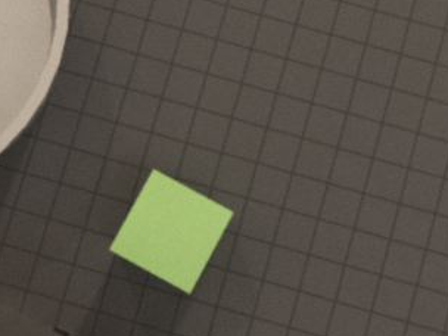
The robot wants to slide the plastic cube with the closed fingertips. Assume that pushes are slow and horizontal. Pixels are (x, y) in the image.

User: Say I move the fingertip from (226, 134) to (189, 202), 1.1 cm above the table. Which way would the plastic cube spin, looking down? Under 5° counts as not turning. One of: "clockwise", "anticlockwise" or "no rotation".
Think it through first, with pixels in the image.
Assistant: In the image, it goes mostly down.
The center of mass is at (173, 231).
The push's line passes through the center of mass.
Pushing down, through the center of mass, slides it with almost no turn.
Answer: no rotation
